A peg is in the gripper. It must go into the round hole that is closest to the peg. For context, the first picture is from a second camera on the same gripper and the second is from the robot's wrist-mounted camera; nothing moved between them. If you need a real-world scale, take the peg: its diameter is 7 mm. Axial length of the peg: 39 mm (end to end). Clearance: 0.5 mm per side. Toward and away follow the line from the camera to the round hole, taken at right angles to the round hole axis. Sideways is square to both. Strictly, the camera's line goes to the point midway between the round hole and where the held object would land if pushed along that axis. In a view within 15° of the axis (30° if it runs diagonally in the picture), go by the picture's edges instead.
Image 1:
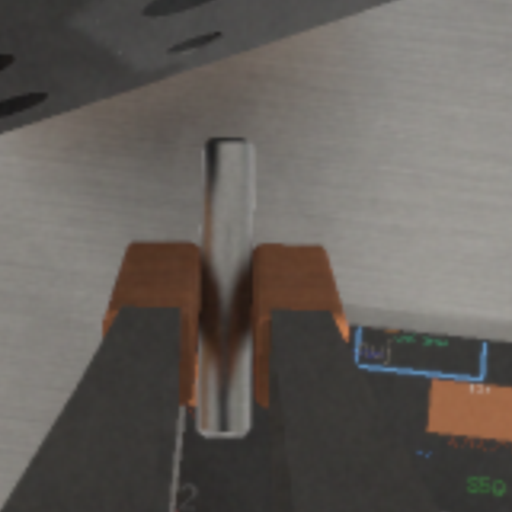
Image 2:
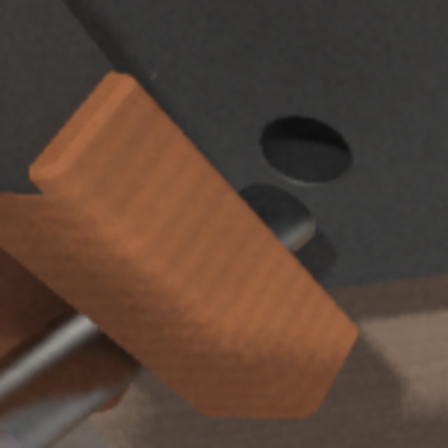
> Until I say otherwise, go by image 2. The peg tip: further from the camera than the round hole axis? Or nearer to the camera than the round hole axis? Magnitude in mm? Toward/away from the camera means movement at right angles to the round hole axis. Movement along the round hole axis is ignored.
0.1 mm further
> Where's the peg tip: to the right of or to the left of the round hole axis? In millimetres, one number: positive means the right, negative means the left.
0.4
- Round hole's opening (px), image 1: x=193, y=44
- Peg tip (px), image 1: x=228, y=139
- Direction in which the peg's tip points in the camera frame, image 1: [0.02, -0.99, 0.14]
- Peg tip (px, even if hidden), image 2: x=281, y=211
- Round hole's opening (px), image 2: x=305, y=151
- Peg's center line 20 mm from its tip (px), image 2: x=141, y=315
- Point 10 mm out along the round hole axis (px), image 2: x=285, y=191
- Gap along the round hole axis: 13.8 mm
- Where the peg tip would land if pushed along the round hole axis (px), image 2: x=308, y=154
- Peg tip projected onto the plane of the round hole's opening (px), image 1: x=195, y=44
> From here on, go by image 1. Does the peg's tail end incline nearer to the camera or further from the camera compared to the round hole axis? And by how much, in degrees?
2° nearer
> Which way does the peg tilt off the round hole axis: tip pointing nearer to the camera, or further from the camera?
Further
